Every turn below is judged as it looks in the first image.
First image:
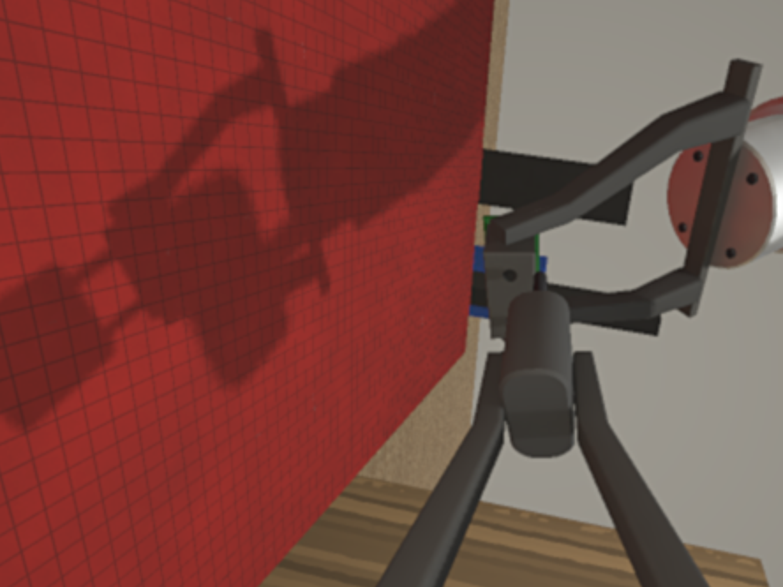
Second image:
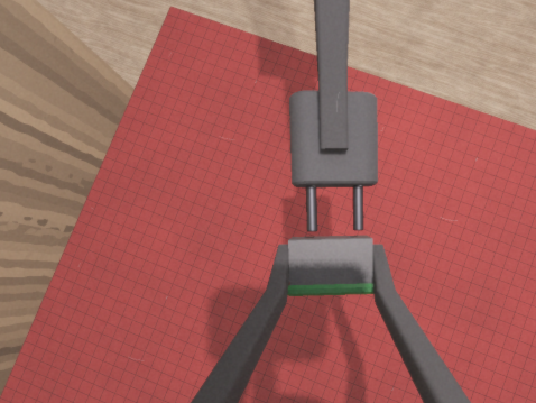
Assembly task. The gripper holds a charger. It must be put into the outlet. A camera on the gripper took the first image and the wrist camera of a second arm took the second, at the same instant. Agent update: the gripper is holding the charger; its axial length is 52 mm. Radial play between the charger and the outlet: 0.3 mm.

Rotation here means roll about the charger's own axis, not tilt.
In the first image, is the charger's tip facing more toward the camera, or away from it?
away
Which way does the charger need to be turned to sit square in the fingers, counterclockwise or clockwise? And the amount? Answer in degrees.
5° clockwise
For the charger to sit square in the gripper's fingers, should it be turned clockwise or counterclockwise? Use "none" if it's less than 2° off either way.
clockwise
